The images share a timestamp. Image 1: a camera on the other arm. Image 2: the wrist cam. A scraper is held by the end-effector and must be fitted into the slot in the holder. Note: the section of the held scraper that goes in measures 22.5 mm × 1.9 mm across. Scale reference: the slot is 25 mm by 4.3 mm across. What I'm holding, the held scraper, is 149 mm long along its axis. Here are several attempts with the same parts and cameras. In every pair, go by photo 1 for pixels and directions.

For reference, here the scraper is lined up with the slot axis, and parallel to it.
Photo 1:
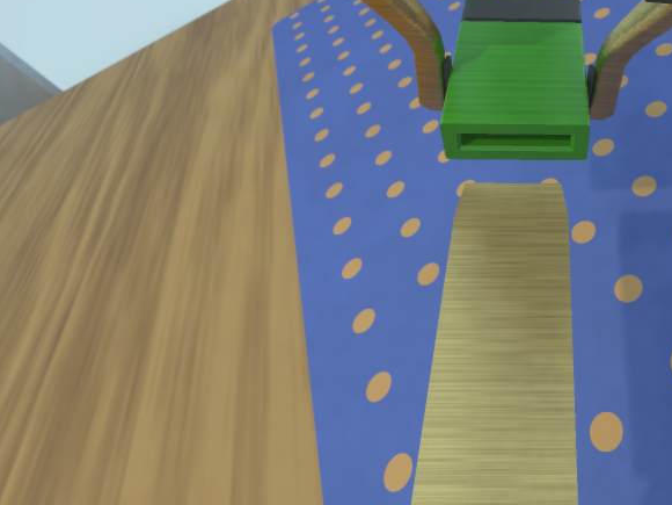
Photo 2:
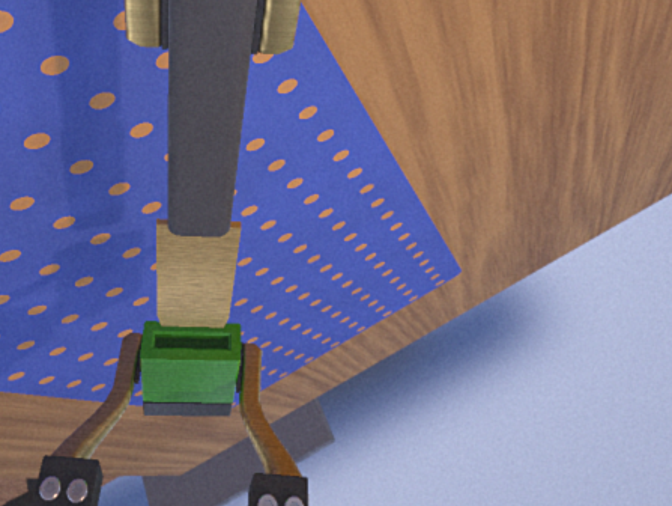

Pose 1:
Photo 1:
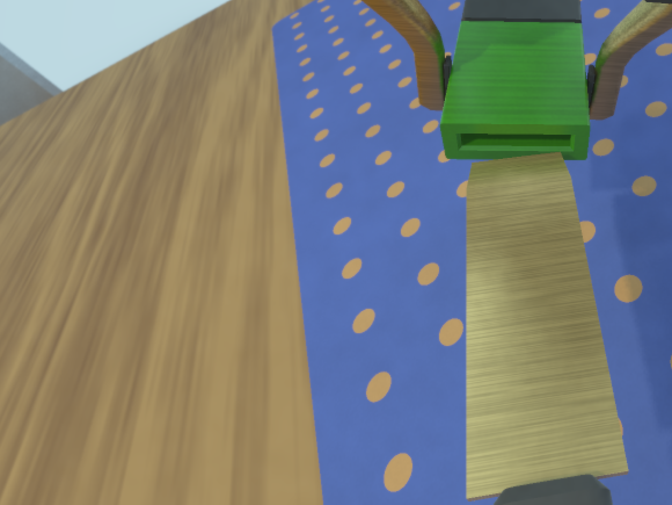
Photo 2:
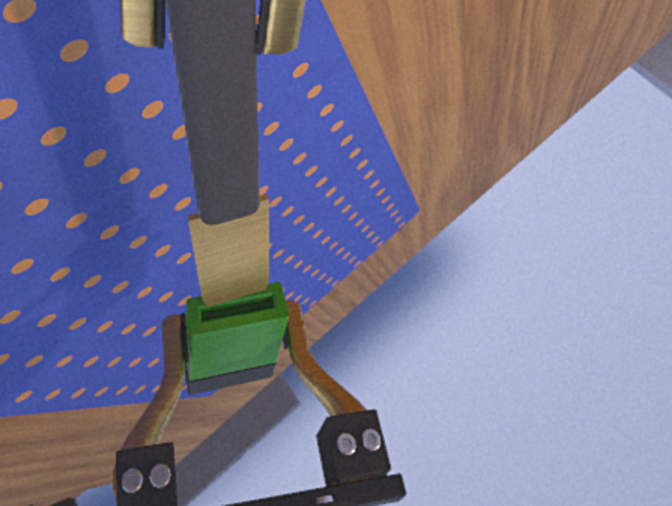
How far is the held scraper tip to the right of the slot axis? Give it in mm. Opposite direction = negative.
+0.3

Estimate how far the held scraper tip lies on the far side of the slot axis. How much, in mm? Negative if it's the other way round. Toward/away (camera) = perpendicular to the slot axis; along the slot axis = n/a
+2.5

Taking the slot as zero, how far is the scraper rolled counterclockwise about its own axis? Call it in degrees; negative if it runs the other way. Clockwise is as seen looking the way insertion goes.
+3.4

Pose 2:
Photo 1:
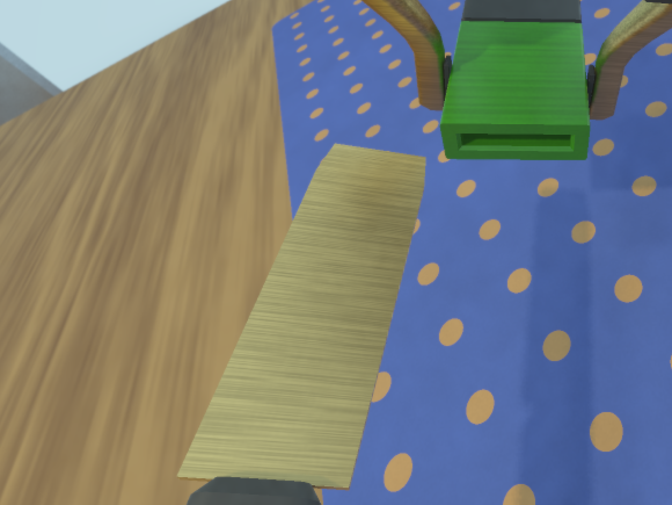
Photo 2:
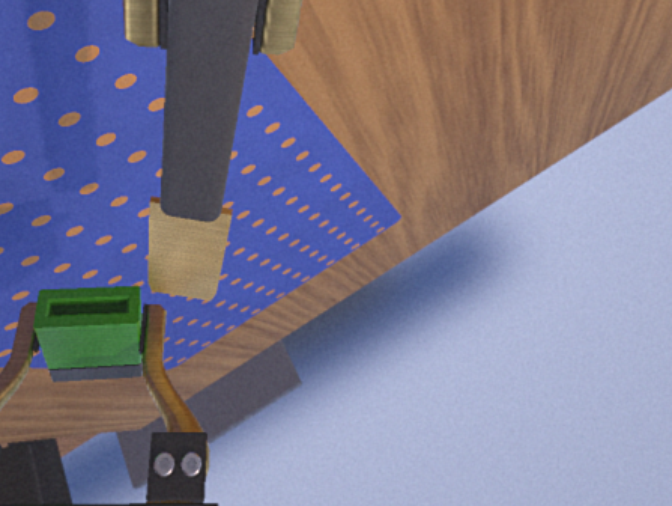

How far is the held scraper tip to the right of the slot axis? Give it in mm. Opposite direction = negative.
-29.2

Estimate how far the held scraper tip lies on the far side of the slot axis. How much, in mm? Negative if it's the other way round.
+8.6

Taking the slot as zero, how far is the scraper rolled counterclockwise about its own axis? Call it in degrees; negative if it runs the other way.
-10.7

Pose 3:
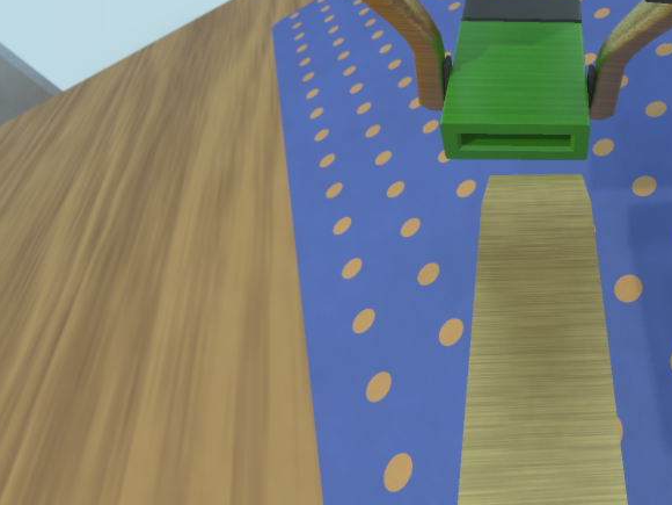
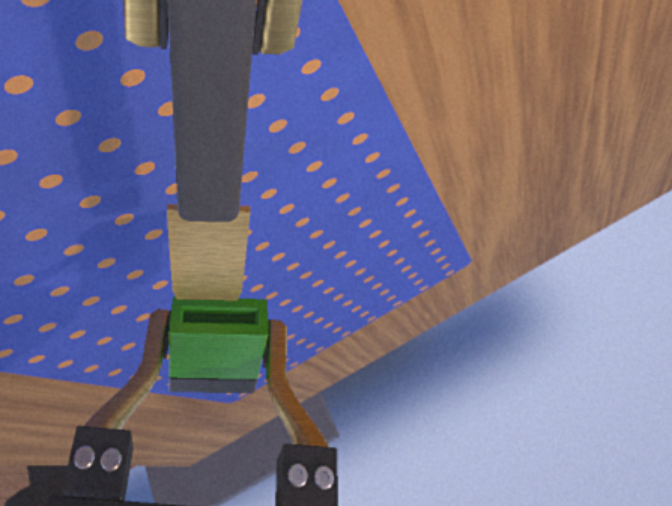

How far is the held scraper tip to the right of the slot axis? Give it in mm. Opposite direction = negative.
+4.7

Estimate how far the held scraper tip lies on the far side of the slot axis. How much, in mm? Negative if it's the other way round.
+1.9

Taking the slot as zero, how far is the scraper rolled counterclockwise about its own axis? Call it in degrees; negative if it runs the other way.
0.0

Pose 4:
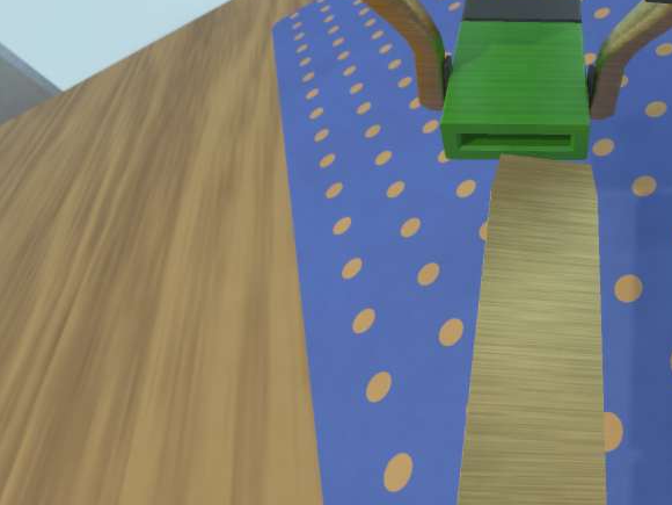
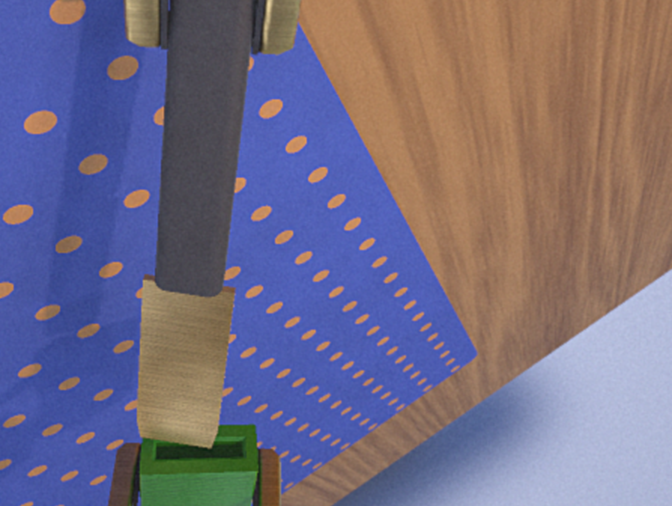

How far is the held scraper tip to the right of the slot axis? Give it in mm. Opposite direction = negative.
+6.8

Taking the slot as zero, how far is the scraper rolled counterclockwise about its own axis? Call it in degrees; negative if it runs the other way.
-9.5

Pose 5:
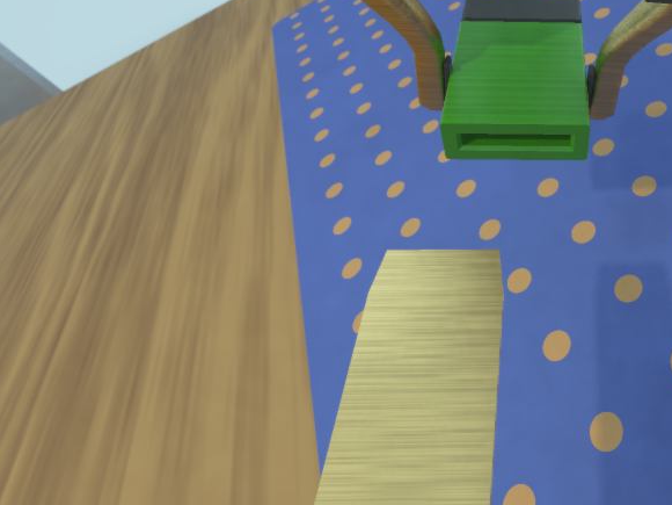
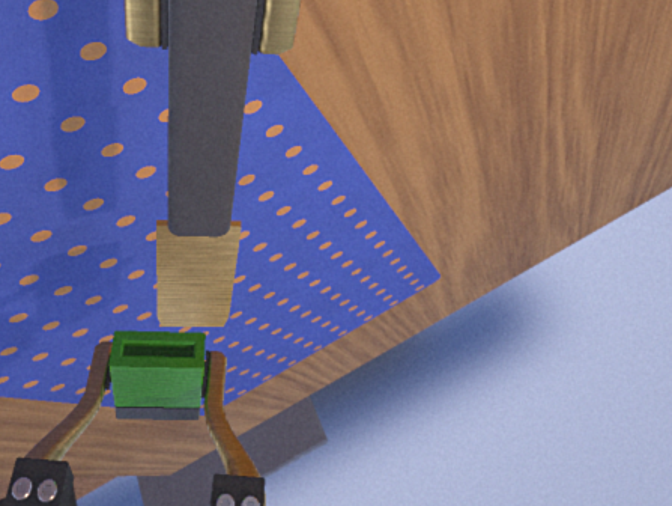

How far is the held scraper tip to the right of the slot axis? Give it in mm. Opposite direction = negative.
-12.1

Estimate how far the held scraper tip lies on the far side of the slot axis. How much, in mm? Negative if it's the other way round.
-2.7

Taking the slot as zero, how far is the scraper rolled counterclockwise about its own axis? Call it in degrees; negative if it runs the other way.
+1.6
